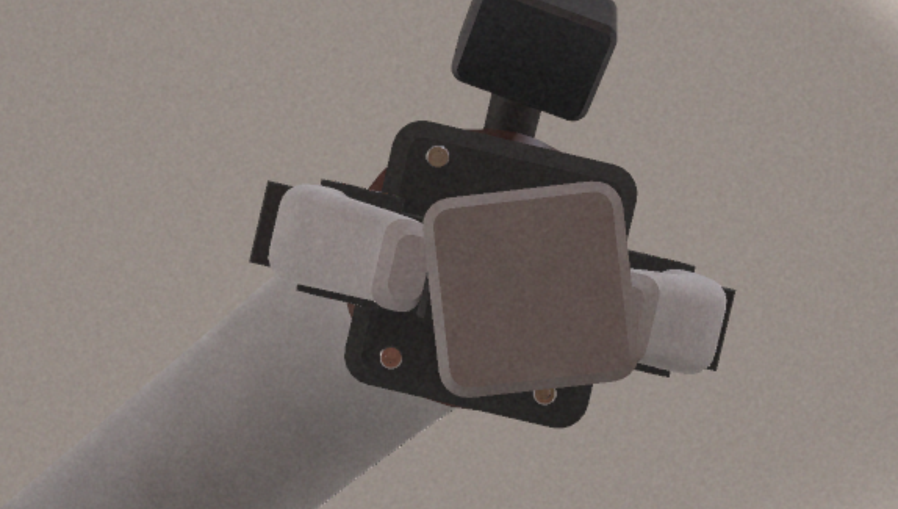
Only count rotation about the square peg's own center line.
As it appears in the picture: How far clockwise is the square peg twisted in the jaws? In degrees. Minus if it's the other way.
-20
